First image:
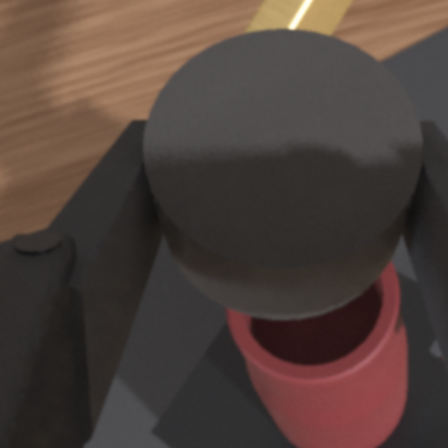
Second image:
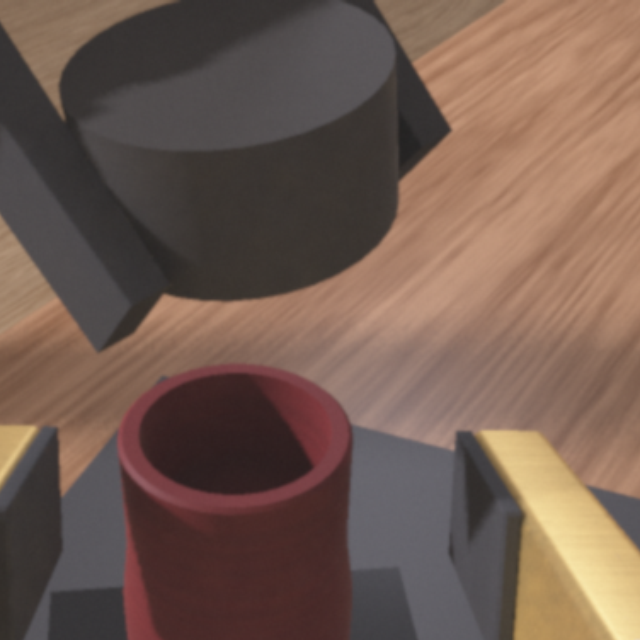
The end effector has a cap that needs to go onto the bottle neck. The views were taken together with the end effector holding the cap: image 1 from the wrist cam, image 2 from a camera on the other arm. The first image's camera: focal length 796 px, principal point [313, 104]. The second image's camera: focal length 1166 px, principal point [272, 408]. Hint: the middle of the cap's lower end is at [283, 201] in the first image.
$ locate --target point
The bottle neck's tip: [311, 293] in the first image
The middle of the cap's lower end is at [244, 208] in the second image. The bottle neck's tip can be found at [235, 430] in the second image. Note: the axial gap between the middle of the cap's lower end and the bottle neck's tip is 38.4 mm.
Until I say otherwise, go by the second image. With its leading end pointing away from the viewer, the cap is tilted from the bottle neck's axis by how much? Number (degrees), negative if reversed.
5

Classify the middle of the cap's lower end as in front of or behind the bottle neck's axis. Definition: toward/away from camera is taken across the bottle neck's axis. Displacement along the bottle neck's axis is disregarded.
in front

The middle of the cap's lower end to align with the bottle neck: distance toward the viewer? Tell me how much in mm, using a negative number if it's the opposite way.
-0.9

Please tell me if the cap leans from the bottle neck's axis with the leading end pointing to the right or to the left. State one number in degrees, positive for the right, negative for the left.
6

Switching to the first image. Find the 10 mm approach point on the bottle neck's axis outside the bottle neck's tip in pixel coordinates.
[306, 275]

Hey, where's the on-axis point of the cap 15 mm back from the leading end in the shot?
[283, 156]

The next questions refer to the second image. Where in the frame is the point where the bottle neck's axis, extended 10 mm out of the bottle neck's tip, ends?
[234, 377]

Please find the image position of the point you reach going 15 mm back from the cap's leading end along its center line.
[231, 105]

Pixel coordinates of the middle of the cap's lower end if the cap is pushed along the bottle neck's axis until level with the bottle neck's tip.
[247, 433]

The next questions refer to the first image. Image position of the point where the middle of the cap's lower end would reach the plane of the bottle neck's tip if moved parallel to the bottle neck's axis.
[307, 284]
